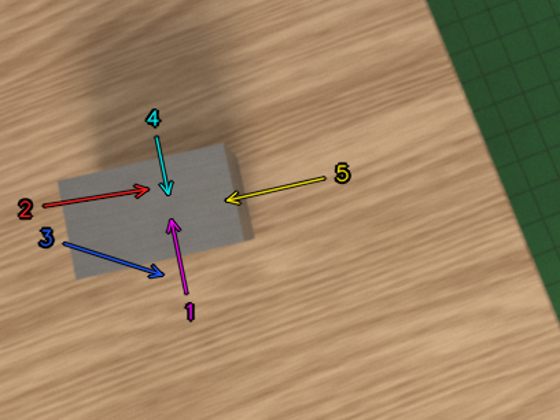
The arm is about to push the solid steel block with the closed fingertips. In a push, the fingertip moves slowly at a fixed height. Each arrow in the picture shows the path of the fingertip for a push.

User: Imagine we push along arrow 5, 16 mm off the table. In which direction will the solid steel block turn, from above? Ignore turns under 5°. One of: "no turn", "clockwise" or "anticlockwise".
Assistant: no turn
